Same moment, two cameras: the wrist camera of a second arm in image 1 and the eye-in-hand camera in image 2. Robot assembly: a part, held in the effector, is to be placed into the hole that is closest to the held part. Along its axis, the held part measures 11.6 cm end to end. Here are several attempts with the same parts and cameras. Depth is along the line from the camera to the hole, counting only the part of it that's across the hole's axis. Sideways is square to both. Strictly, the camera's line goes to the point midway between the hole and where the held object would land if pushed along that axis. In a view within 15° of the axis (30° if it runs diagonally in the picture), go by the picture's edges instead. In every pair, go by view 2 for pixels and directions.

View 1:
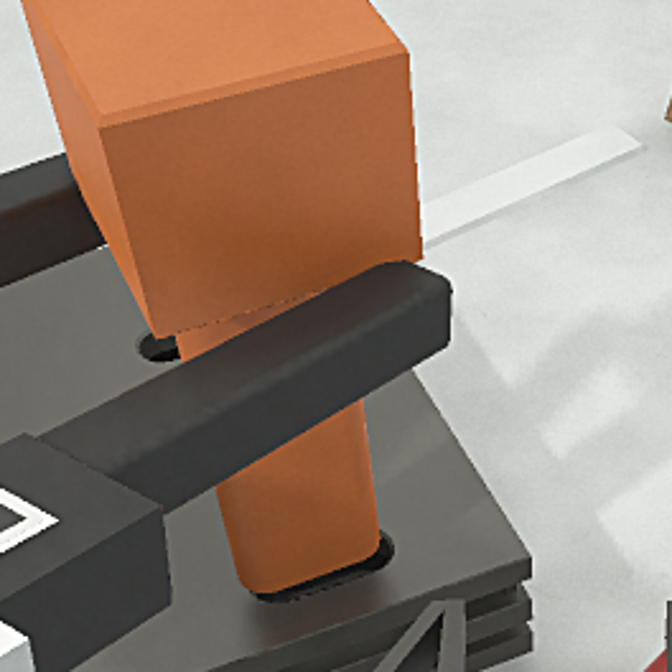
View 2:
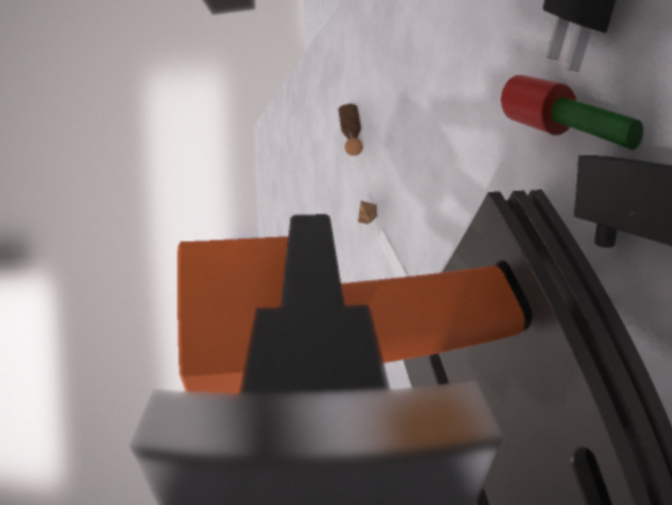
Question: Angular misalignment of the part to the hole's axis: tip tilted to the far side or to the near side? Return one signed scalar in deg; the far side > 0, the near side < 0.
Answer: 1
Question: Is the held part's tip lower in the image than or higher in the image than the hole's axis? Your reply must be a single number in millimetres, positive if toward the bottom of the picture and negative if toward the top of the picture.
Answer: 1.3
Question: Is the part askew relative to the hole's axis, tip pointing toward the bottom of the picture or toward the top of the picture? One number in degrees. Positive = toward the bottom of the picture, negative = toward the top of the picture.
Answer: 1
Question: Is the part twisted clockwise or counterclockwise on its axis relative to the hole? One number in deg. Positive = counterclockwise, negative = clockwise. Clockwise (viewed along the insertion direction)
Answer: 1

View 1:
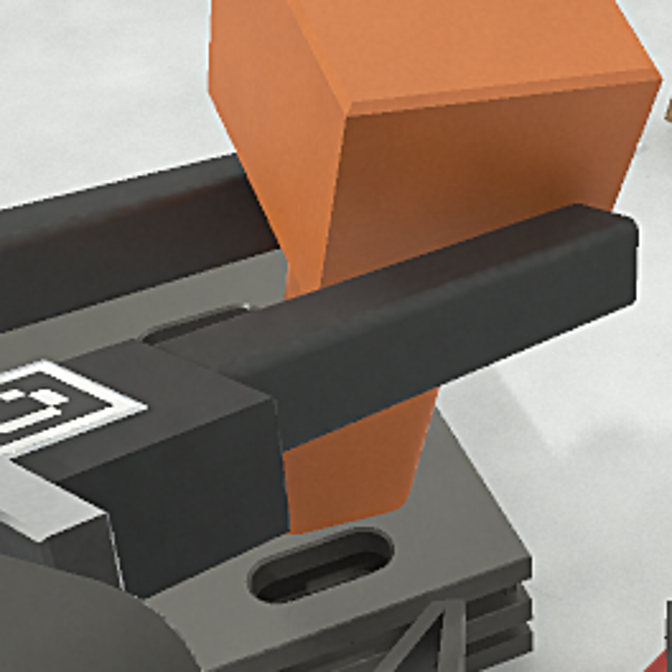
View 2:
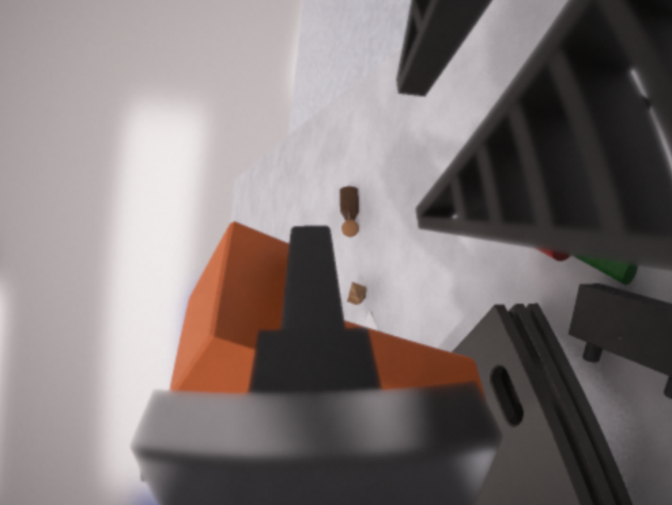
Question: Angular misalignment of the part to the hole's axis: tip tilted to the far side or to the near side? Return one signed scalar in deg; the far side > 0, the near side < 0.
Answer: 10
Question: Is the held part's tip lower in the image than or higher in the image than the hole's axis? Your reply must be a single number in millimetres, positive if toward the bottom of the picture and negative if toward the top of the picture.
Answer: -5.6
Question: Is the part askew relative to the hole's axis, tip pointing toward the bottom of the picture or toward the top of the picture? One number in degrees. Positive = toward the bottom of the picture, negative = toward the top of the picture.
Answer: 13
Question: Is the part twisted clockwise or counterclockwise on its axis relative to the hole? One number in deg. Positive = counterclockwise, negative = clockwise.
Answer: 1

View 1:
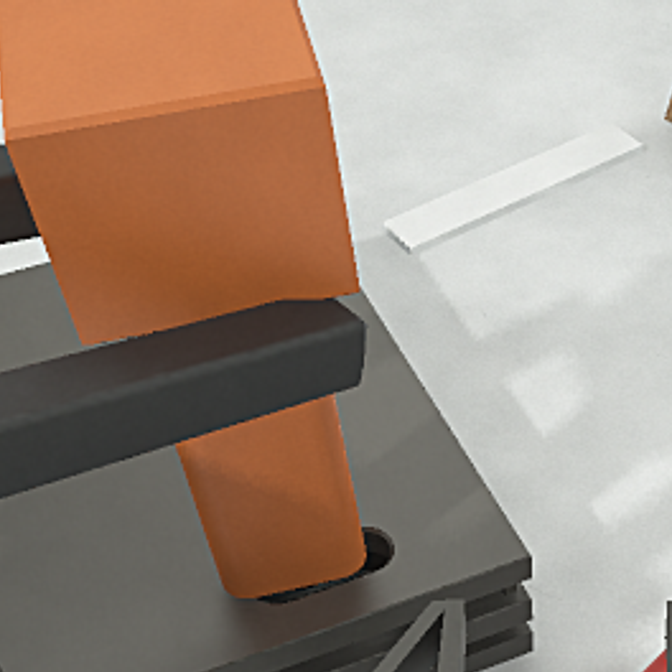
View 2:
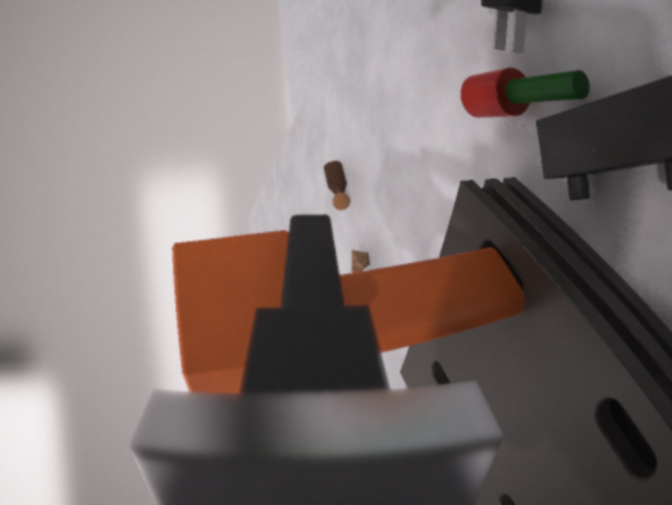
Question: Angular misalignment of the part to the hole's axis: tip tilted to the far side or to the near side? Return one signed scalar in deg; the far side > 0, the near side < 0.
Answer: 1
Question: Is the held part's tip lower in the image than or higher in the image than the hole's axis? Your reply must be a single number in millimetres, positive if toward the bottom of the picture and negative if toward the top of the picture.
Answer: 4.3
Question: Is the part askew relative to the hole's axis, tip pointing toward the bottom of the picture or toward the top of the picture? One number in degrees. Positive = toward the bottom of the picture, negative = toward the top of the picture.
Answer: -2
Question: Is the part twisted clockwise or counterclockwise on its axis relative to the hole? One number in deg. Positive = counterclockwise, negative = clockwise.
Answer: -10
